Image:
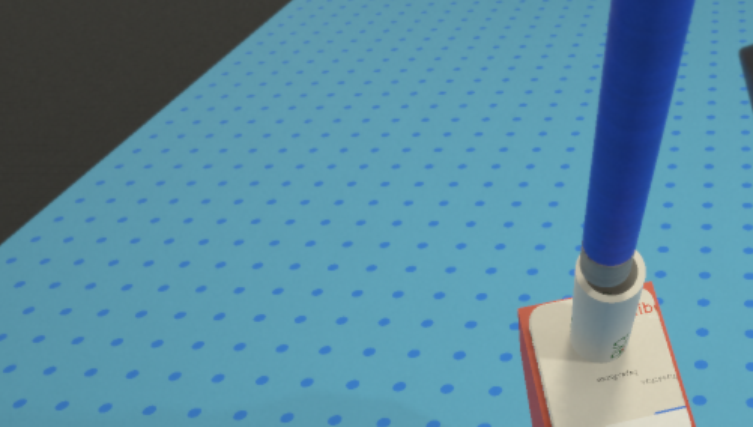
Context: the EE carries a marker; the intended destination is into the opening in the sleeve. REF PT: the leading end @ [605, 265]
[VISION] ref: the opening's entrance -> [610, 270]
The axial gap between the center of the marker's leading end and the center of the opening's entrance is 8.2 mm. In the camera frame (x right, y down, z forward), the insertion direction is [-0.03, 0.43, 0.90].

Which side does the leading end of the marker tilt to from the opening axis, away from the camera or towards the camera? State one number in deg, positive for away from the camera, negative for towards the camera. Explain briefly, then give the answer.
Leading end at [605, 265]
50 mm back along its center line: [624, 155]
If it were straight, that would be at [621, 159]
The difference has a component of 4.5 px away from the camera
At about 4.06 px/mm, that's 4.5 / 4.06 = 1.1 mm
Its tail end leans asin(1.1 / 50) = 1° that way, so its leading end points towards the camera
So: -1

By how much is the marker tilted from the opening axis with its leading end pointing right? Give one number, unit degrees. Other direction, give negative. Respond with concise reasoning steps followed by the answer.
Leading end at [605, 265]
50 mm back along its center line: [624, 155]
If it were straight, that would be at [621, 159]
The difference has a component of 2.6 px right
At about 4.83 px/mm, that's 2.6 / 4.83 = 0.5 mm
Its tail end leans asin(0.5 / 50) = 1° that way, so its leading end points left
So: -1

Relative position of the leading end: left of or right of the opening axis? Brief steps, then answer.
Leading end at [605, 265], opening at [610, 270]
Gap along the axis ≈ 8.2 mm
Pushed straight in, it lands at [602, 279]
Its miss has a component of 6.2 px left
Scale that way ≈ 3.72 px/mm
Offset = 6.2 / 3.72 = 1.7 mm
So: left

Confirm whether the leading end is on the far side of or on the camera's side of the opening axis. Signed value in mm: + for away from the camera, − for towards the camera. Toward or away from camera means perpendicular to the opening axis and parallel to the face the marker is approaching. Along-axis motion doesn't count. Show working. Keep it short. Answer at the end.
Leading end at [605, 265], opening at [610, 270]
Gap along the axis ≈ 8.2 mm
Pushed straight in, it lands at [602, 279]
Its miss has a component of 10.1 px towards the camera
Scale that way ≈ 3.34 px/mm
Offset = 10.1 / 3.34 = 3.0 mm
So: -3.0
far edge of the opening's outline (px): [614, 246]
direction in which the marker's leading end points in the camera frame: [-0.05, 0.44, 0.89]
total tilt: 1°
